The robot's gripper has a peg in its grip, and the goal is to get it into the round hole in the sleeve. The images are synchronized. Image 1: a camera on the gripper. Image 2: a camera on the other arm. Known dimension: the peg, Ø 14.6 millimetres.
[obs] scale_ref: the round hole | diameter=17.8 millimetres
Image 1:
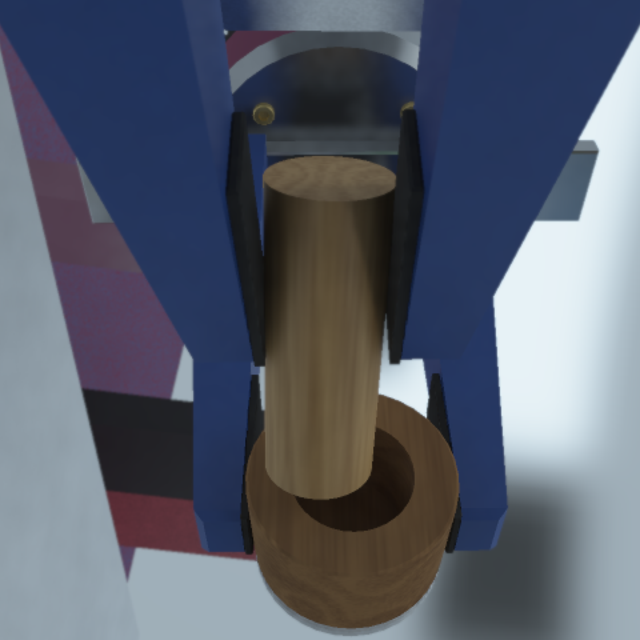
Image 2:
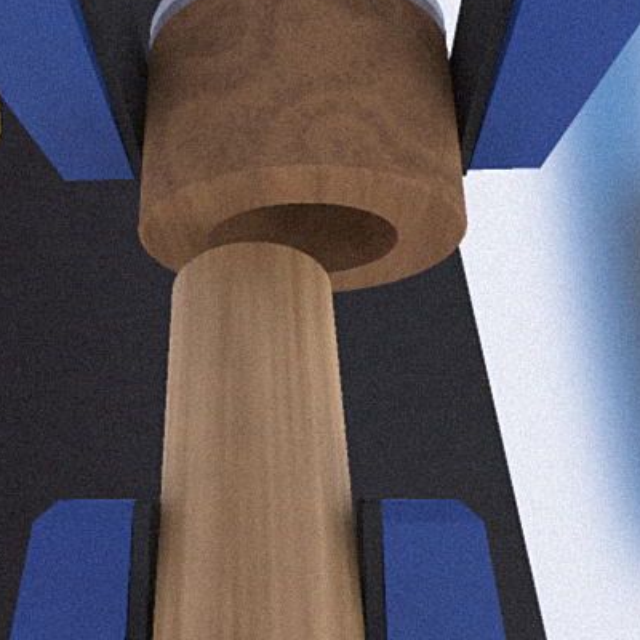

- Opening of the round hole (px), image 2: [302, 242]
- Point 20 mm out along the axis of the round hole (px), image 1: [357, 390]
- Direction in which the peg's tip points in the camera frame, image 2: [-0.03, -0.71, 0.70]
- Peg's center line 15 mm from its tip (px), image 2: [255, 442]
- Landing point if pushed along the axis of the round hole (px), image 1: [318, 479]
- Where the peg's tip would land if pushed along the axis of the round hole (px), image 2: [252, 246]
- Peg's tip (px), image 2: [252, 293]
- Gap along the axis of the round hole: 4.6 mm
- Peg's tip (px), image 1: [318, 462]
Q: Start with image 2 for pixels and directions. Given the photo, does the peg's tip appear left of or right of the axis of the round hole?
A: Left
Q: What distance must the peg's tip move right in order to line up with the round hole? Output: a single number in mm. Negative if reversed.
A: 4.7
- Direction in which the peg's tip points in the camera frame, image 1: [-0.03, 0.84, 0.54]
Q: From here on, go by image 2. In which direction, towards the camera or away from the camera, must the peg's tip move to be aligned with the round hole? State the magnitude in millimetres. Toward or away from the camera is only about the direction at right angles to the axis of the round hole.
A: 1.0 mm towards
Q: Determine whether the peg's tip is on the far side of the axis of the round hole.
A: Yes
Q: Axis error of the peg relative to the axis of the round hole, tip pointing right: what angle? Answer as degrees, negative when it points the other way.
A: -2
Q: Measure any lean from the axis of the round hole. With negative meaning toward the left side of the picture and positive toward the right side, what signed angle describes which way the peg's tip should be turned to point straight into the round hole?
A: +2°
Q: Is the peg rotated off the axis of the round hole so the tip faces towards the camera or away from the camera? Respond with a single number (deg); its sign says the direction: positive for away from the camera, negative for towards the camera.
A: 18
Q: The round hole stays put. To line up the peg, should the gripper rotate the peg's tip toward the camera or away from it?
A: Rotate the tip 18° toward the camera.
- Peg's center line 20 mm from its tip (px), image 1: [323, 337]
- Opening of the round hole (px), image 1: [352, 474]
